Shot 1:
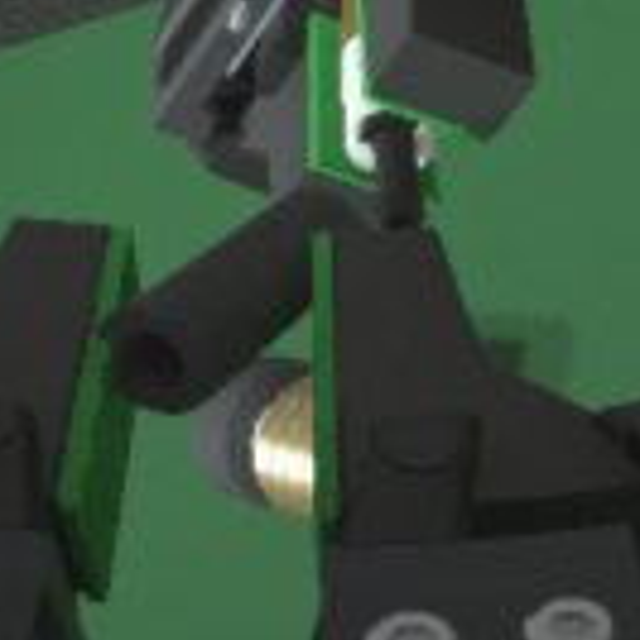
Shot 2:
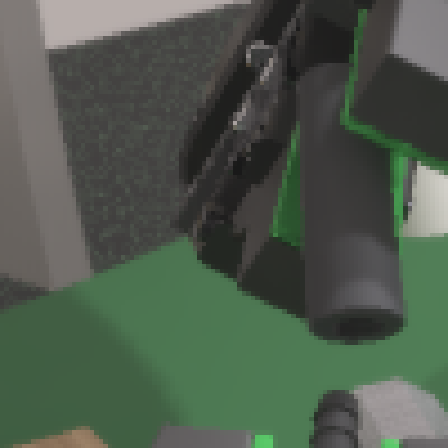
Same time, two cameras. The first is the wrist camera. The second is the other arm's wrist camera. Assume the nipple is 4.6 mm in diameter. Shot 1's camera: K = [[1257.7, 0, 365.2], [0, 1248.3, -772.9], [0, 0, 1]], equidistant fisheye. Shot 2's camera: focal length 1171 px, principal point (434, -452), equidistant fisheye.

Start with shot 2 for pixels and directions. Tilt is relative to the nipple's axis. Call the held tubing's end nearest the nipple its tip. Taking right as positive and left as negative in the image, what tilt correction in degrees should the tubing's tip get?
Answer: -9°

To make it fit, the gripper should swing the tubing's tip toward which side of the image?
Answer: Left

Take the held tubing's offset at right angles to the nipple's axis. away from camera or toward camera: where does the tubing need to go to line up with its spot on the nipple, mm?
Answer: away from camera, 7.7 mm

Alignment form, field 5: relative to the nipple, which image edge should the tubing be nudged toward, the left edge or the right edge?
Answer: Left edge

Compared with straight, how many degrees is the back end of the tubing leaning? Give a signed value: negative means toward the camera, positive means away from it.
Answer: -29°

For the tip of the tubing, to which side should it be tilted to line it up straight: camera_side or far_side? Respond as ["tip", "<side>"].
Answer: ["tip", "camera_side"]
